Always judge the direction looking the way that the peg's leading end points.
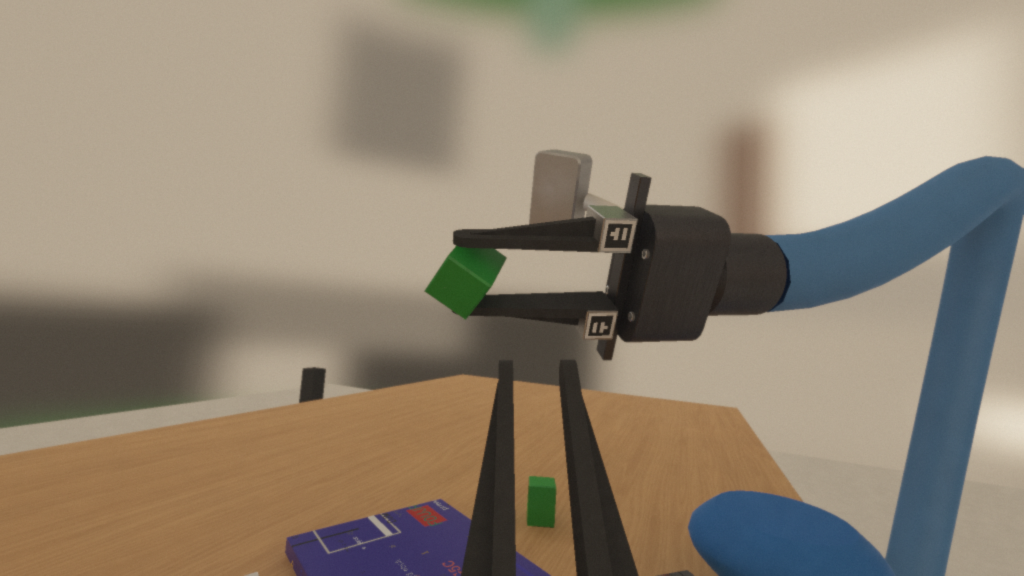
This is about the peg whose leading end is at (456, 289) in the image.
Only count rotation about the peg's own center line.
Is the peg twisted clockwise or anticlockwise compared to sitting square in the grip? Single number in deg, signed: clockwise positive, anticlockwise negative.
-30.4
